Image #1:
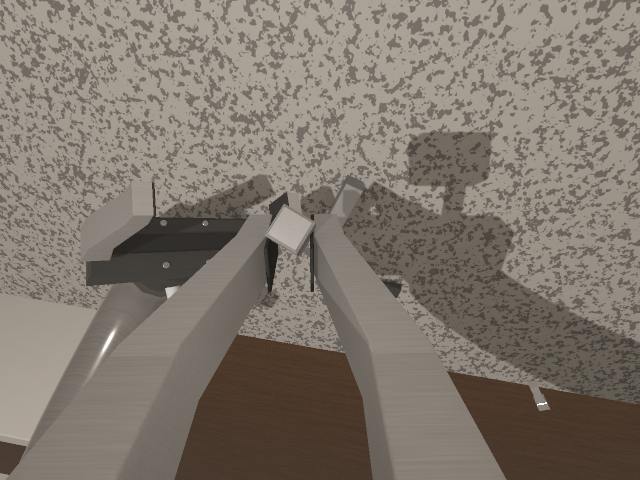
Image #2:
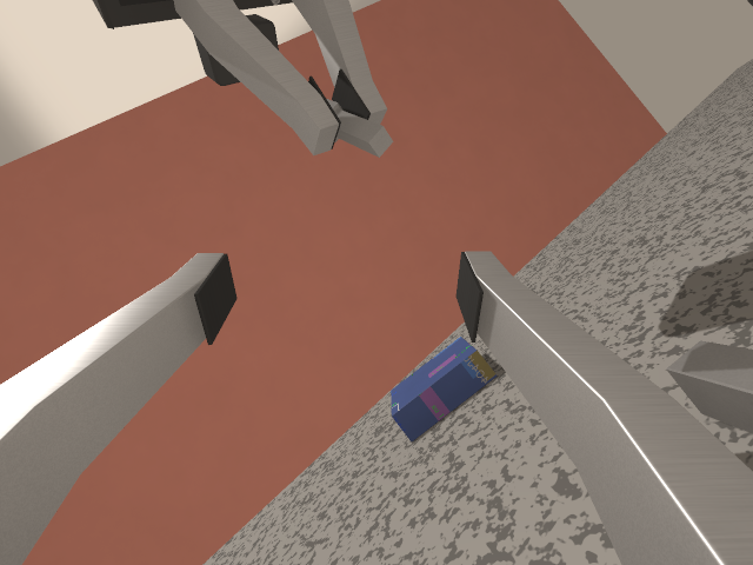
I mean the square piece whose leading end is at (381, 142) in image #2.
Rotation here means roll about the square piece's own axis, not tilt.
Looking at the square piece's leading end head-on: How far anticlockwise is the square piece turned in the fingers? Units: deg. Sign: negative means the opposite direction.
31

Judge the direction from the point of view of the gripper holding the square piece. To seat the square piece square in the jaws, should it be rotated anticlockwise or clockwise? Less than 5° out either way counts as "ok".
anticlockwise

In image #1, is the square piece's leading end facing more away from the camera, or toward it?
away

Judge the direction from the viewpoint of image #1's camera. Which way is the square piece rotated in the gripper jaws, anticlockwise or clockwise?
clockwise

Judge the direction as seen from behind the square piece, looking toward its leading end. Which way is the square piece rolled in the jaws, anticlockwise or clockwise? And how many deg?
31° clockwise
